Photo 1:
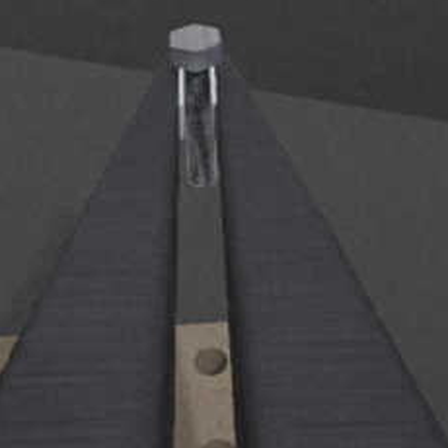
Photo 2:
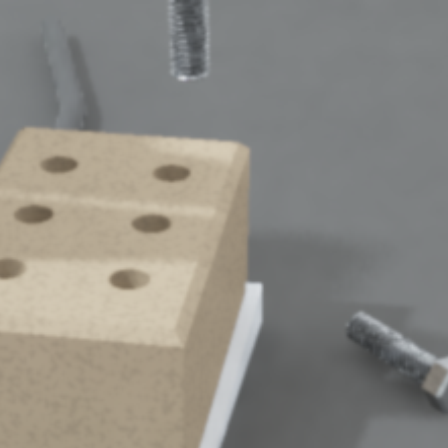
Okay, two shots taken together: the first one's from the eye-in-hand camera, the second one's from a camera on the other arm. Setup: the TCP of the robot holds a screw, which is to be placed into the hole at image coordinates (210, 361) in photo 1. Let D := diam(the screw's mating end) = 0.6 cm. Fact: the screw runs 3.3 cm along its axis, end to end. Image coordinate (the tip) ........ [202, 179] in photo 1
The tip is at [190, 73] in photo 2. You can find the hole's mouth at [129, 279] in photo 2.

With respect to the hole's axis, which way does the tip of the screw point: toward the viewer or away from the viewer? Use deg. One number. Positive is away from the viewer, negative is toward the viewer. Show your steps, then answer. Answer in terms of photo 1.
Tip at [202, 179]
30 mm back along its center line: [195, 47]
If it were straight, that would be at [198, 45]
The difference has a component of 2.1 px toward the viewer
At about 2.32 px/mm, that's 2.1 / 2.32 = 0.9 mm
Its back end leans asin(0.9 / 30) = 2° that way, so its tip points away from the viewer
Answer: 2
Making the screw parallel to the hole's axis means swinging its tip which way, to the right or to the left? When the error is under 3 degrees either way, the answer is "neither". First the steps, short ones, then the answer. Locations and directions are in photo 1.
Tip at [202, 179]
30 mm back along its center line: [195, 47]
If it were straight, that would be at [198, 45]
The difference has a component of 2.9 px to the left
At about 5.27 px/mm, that's 2.9 / 5.27 = 0.6 mm
Its back end leans asin(0.6 / 30) = 1° that way, so its tip points to the right
Answer: neither
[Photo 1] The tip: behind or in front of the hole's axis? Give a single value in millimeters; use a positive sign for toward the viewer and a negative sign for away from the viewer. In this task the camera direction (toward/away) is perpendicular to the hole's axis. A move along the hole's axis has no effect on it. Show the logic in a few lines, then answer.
Photo 1: tip at [202, 179], hole at [210, 361]
Photo 2: tip at [190, 73], hole at [129, 279]
Let g be the gap along the axis, d the offset away from photo 1's camera, and s the offset to the right in photo 1
s ≈ -0.5 mm
In photo 1 it looks 33.1 mm out along the axis: 0.69 g + 0.73 d = 33.1
In photo 2 it looks 31.3 mm out along the axis: 0.87 g - 0.12 d - 0.48 s = 31.3
Solving: g = 37.1 mm, d = 10.3 mm
Answer: -10.3
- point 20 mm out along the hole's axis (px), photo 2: [126, 170]
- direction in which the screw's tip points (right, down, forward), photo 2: [0.04, 0.80, 0.59]
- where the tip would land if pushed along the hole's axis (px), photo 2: [190, 284]
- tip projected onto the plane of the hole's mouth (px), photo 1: [207, 323]
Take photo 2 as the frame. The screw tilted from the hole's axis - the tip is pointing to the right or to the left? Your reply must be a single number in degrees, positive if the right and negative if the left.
1
